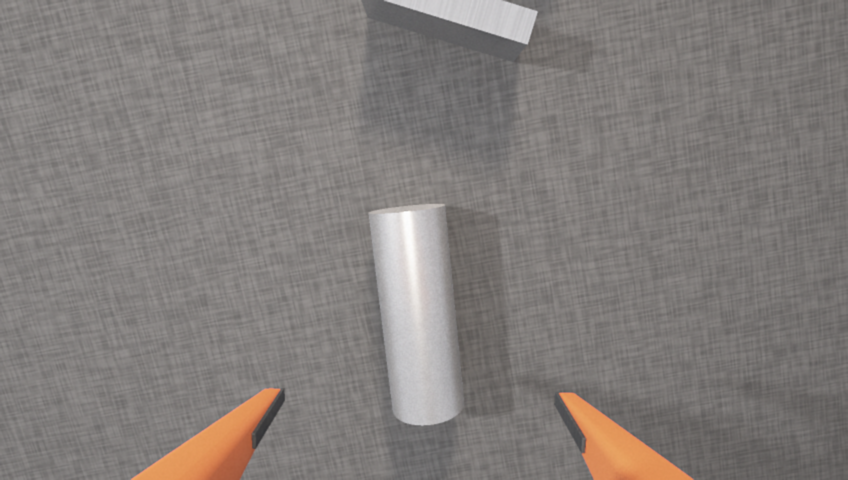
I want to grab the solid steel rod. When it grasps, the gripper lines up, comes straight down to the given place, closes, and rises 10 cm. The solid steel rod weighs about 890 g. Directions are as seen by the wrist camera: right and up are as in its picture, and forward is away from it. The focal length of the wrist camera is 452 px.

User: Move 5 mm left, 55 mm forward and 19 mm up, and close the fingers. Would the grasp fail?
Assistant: Yes.

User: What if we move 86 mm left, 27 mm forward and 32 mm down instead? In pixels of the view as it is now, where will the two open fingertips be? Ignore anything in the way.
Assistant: [91, 449] and [321, 453]

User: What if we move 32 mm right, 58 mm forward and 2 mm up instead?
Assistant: [389, 348] and [586, 351]

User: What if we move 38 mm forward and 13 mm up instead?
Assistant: [312, 334] and [528, 338]
